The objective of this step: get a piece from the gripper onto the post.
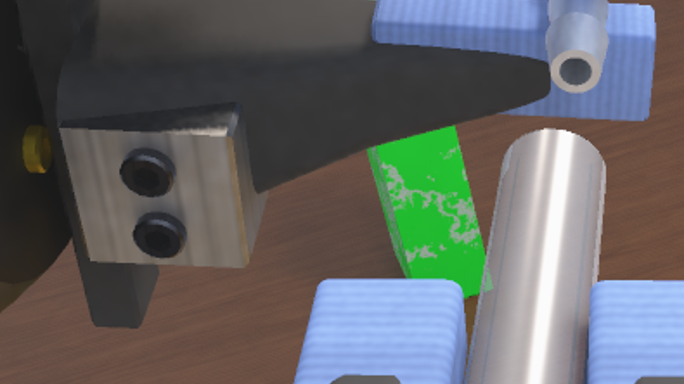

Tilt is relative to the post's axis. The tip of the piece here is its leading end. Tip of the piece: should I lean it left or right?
Left.
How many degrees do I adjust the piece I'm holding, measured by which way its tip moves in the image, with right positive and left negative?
-2°
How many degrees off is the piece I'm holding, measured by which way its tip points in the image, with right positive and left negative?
2°
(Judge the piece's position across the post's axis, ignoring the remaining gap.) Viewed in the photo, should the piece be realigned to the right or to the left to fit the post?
Right
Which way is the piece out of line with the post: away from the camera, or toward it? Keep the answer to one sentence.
It is out of line toward the camera.
